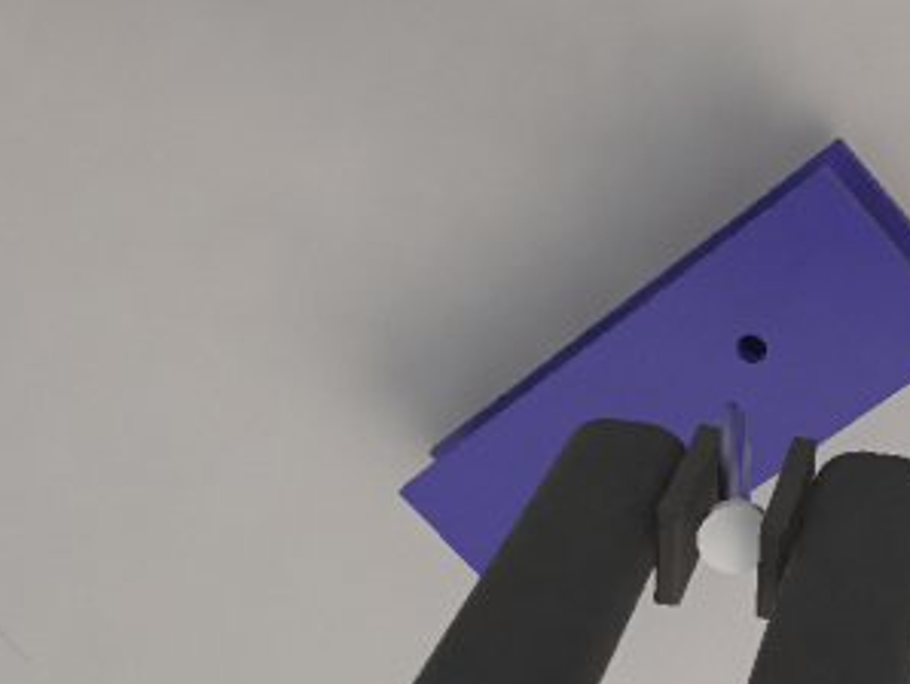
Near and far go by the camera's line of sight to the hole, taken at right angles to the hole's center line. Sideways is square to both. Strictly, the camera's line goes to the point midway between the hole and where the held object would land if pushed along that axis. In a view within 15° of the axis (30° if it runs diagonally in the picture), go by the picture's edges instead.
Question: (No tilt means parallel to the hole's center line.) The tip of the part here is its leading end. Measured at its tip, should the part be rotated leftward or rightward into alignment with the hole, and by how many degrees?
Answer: Rightward, 11.1°

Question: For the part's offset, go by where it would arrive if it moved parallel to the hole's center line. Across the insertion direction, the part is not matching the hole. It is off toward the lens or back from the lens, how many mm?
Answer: Back from the lens, 1.0 mm.

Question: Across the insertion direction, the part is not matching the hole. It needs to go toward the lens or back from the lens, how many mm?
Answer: Toward the lens, 1.0 mm.

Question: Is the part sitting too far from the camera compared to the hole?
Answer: Yes

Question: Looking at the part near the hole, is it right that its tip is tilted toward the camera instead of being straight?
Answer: No

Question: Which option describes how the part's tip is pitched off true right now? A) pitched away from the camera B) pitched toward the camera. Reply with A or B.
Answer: A

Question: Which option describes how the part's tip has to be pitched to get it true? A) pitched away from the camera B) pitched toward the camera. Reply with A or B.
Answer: B
